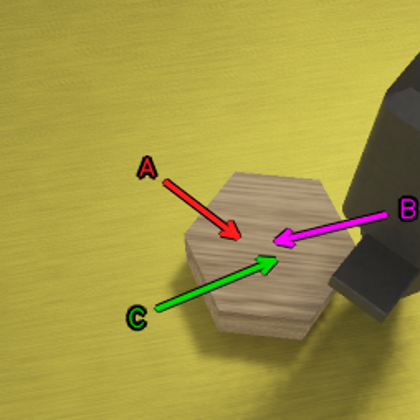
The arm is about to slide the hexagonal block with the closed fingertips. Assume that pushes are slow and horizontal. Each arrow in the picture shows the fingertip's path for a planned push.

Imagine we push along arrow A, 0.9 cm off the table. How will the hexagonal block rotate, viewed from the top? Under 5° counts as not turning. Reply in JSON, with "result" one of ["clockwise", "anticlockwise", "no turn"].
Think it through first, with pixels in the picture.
The push goes from (166, 182) to (236, 236).
In the picture, it goes mostly right.
The center of mass is at (268, 256).
The push's line passes through the center of mass.
Pushing right, through the center of mass, slides it with almost no turn.
Answer: {"result": "no turn"}
